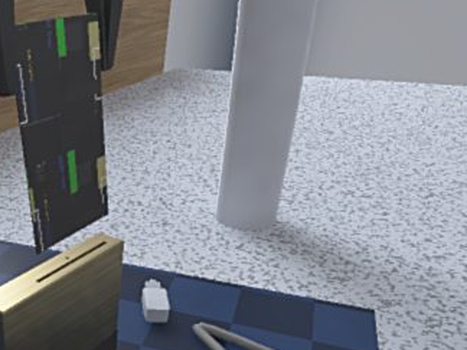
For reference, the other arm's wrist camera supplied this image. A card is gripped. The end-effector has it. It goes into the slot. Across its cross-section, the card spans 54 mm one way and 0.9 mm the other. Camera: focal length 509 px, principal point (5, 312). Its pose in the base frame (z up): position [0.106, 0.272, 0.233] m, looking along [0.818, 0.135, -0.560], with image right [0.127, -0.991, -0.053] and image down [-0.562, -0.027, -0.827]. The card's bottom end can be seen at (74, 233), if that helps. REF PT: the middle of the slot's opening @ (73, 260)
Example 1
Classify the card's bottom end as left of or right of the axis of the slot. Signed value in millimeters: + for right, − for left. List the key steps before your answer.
Tip at (74, 233), slot at (73, 260)
Gap along the axis ≈ 24.6 mm
Pushed straight in, it lands at (73, 279)
Its miss has a component of 0.8 px right
Scale that way ≈ 2.02 px/mm
Offset = 0.8 / 2.02 = 0.4 mm
So: 0.4

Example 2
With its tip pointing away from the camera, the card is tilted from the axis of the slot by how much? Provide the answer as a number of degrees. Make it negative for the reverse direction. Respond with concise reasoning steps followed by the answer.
If it were straight, the card would be seen about 65° from end-on
It's seen about 70° from end-on
Its top leans 70 - 65 = 5° away from the camera, so its tip points towards the camera
So: -5

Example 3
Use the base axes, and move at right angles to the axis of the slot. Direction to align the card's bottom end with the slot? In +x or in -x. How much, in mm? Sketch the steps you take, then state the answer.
Move right ≈ -0.4 mm, along [0.01, -1.00, 0.00]
Move away from the camera ≈ 19.1 mm, along [1.00, 0.01, 0.00]
x: -0.4 × 0.01 + 19.1 × 1.0 = 19.1 mm
So: +x, 19.1 mm

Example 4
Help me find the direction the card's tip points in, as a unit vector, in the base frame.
[-0.09, -0.11, -0.99]

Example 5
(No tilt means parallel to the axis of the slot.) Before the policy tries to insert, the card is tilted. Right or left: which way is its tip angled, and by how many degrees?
Right, 6 degrees

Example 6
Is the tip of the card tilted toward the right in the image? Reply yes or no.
yes

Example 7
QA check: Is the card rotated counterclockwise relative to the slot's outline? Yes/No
Yes

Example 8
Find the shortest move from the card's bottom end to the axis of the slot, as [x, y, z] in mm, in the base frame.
[19.1, 0.5, 0.0]

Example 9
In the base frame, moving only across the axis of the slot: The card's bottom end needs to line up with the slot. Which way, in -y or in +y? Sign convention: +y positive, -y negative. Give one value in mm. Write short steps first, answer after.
Move right ≈ -0.4 mm, along [0.01, -1.00, 0.00]
Move away from the camera ≈ 19.1 mm, along [1.00, 0.01, 0.00]
y: -0.4 × -1.0 + 19.1 × 0.01 = 0.6 mm
So: 0.6

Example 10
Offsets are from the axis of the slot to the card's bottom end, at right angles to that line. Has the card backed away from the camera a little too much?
No

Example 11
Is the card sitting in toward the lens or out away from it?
in
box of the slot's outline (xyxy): [34, 241, 107, 282]
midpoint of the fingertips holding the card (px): (60, 82)
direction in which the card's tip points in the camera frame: [0.15, 0.87, 0.47]
